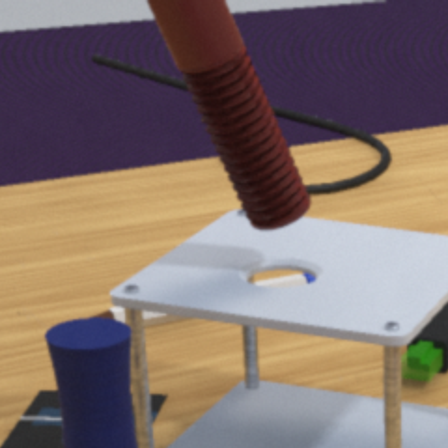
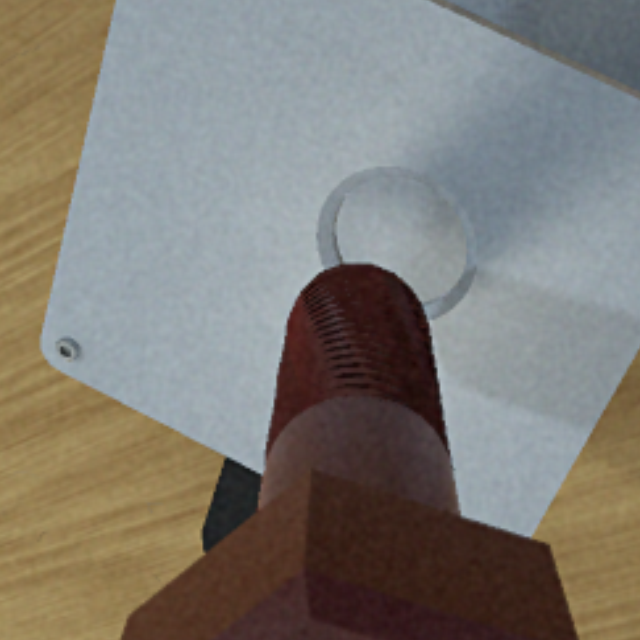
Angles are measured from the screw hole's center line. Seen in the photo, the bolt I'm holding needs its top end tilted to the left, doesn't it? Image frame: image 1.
No
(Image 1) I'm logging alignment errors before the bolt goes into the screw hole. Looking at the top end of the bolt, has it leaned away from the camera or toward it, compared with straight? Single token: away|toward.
toward
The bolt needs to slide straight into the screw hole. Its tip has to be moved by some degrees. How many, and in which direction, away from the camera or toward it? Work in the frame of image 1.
9 degrees, toward the camera.
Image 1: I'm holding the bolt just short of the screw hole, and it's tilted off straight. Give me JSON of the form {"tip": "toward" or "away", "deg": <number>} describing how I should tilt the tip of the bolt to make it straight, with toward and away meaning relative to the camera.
{"tip": "toward", "deg": 9}
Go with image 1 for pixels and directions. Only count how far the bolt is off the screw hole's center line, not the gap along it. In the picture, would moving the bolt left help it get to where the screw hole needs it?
Yes
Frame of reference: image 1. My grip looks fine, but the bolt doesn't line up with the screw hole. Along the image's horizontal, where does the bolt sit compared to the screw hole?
To the right of it.
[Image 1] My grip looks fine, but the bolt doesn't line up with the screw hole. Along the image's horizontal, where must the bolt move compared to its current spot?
To the left of it.
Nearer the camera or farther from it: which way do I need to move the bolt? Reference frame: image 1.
Nearer the camera.
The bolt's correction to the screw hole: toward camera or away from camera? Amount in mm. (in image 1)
Toward camera, 5.4 mm.
